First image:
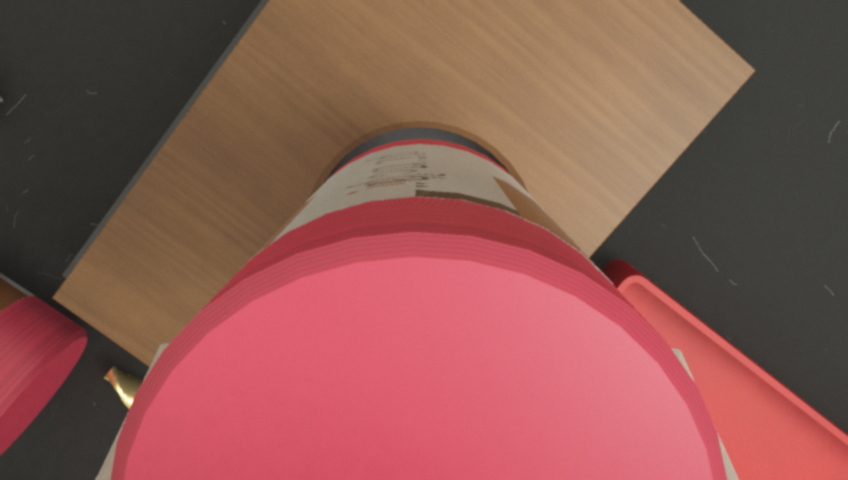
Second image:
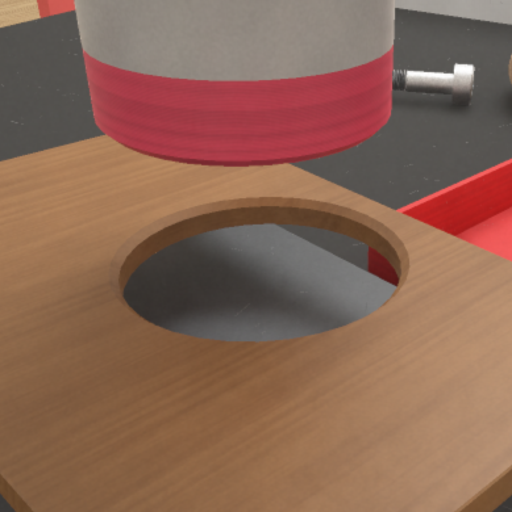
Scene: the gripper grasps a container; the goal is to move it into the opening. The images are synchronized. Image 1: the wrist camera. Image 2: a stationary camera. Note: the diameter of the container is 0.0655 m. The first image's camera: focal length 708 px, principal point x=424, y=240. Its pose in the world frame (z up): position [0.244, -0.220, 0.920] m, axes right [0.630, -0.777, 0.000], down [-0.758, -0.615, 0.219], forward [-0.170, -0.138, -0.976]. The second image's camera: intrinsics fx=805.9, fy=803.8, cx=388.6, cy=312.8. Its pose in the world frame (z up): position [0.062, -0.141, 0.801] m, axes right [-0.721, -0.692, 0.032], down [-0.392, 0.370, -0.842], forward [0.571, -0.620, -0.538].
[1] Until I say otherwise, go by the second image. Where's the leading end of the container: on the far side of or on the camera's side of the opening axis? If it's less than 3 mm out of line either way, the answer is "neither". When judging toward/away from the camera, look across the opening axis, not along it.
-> neither
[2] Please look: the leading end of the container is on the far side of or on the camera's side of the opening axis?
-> far side
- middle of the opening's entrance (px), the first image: x=419, y=239
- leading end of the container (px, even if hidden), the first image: x=421, y=263
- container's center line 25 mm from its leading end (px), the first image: x=421, y=291
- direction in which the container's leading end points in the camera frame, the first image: [0.00, -0.22, 0.98]
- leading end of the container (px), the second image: x=246, y=114
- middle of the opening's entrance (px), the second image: x=262, y=258
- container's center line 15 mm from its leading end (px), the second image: x=242, y=47
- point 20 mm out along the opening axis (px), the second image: x=258, y=184
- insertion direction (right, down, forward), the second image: [-0.03, 0.84, 0.54]
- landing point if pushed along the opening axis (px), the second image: x=256, y=256
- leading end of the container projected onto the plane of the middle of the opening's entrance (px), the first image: x=422, y=234
